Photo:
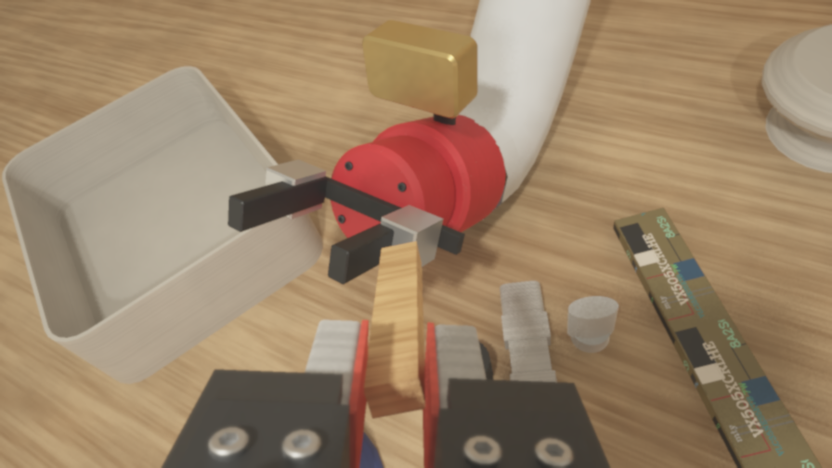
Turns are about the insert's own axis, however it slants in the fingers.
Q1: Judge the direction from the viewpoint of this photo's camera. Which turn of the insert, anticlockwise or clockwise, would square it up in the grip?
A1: clockwise
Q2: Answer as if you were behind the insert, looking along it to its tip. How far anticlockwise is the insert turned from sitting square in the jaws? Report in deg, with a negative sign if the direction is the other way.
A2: 16
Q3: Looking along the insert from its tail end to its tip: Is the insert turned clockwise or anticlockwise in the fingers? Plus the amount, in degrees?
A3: anticlockwise, 16°
